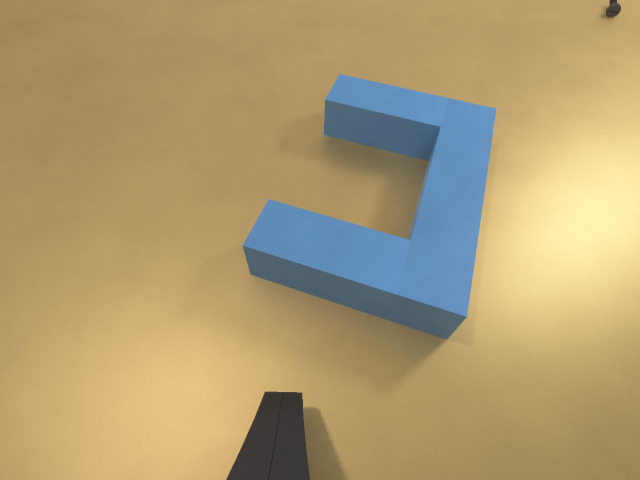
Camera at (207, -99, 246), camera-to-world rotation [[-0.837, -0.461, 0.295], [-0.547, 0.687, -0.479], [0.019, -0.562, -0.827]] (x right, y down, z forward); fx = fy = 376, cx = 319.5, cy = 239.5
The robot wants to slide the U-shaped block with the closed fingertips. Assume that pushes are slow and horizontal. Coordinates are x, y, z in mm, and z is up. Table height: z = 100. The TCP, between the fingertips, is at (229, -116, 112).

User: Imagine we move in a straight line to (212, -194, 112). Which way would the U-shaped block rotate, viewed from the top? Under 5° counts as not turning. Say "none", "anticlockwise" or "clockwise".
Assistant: anticlockwise
